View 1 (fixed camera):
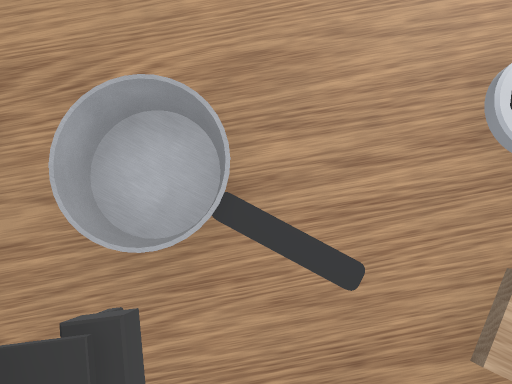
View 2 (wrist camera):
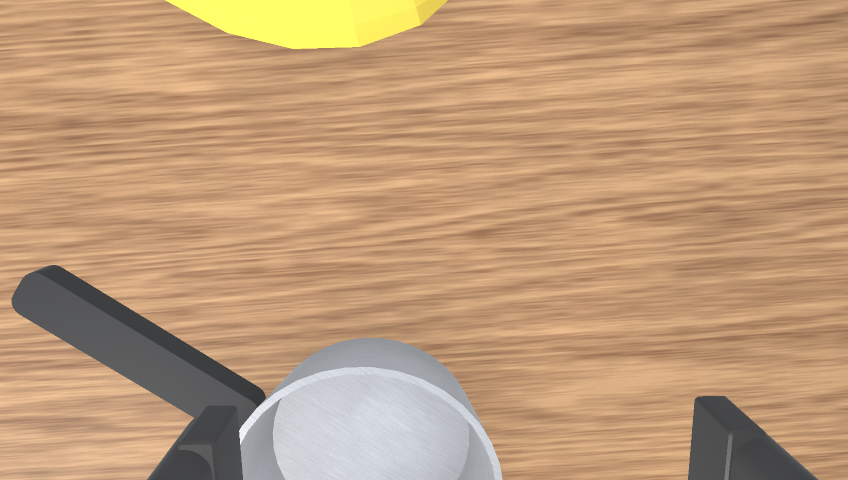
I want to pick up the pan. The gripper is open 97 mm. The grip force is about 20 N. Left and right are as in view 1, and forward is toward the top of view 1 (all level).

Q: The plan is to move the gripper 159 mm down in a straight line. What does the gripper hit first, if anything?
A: Nothing
